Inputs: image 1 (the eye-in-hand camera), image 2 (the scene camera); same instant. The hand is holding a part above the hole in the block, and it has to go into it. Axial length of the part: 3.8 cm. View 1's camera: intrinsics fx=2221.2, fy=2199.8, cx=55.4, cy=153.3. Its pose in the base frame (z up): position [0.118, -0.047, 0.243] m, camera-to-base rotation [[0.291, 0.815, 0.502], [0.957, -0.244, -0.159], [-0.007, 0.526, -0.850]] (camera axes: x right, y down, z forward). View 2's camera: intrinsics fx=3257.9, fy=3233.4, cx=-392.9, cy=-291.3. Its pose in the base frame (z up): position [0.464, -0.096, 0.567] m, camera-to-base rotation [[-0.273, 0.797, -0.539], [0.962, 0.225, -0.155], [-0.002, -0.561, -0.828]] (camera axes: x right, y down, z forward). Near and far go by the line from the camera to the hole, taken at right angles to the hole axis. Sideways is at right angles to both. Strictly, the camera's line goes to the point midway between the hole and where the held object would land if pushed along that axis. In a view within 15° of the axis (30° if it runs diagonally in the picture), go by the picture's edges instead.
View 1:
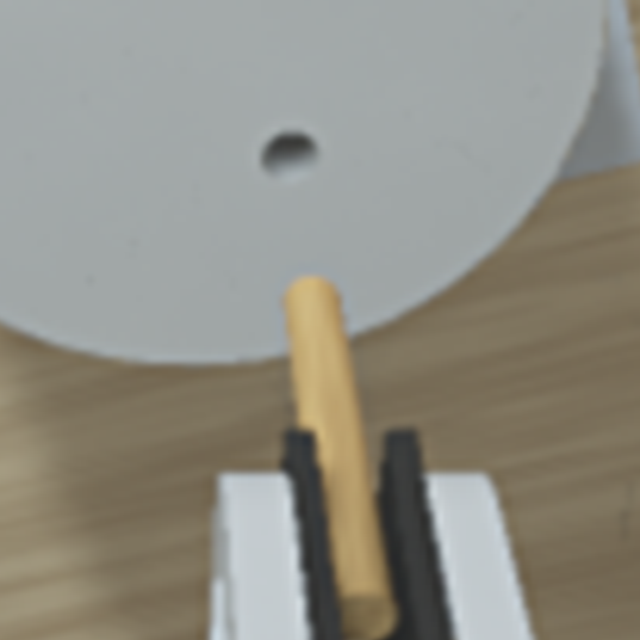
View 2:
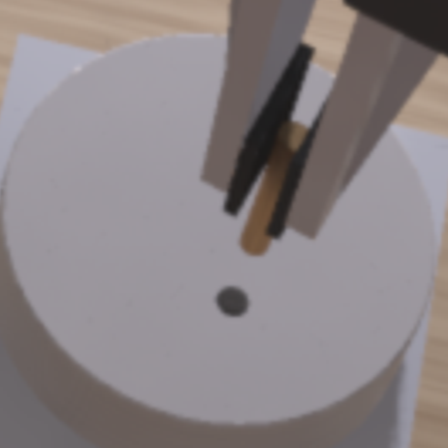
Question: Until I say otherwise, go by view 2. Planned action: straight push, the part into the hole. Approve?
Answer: Yes. It's lined up and straight, so guide it straight in.
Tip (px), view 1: (311, 299)
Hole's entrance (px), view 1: (290, 156)
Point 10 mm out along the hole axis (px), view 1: (299, 216)
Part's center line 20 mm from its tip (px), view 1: (335, 453)
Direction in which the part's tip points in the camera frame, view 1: [0.01, -0.53, 0.85]
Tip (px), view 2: (254, 242)
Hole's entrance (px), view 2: (232, 301)
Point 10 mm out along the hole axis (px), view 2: (242, 276)
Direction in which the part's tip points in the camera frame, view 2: [0.00, 0.56, 0.83]
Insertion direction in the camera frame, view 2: [0.00, 0.56, 0.83]
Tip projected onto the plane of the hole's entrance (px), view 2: (232, 301)
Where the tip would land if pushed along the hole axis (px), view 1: (289, 156)
